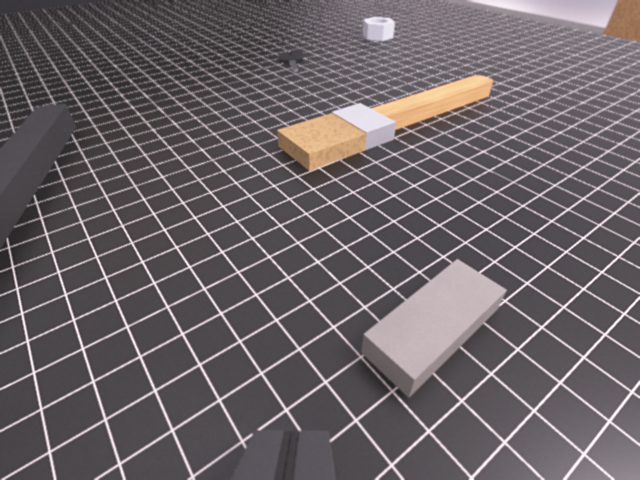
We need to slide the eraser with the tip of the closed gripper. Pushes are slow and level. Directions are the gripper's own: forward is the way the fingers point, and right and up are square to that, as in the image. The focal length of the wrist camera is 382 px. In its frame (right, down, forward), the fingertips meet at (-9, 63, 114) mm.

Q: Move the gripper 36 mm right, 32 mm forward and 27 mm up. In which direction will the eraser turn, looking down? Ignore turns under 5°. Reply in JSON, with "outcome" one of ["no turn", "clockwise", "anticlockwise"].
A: {"outcome": "clockwise"}

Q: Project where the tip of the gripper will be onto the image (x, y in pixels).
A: (393, 332)
